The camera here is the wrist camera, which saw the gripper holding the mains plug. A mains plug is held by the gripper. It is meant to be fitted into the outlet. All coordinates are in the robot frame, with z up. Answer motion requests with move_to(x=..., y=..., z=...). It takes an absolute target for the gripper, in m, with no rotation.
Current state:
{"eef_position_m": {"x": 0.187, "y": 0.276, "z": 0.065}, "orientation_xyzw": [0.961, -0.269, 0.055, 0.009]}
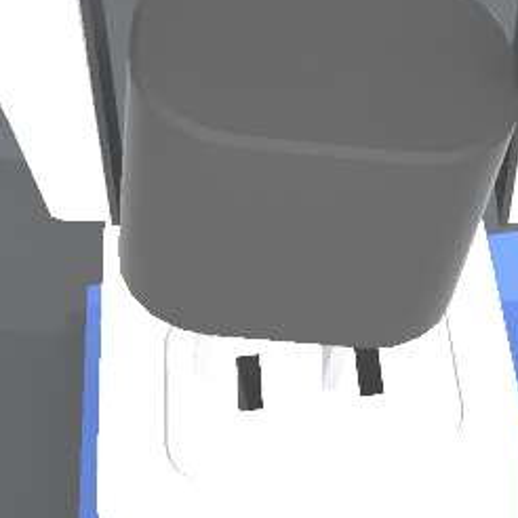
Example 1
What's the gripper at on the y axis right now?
0.276 m
